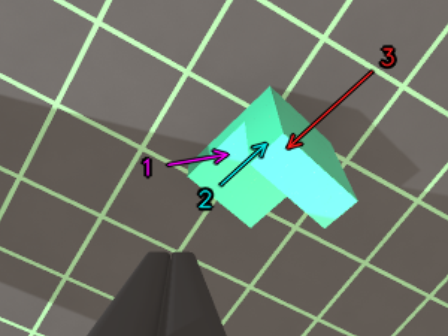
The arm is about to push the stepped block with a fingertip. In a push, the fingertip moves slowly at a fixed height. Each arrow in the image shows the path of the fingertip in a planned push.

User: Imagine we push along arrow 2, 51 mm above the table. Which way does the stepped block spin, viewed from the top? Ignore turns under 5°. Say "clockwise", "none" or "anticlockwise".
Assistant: clockwise
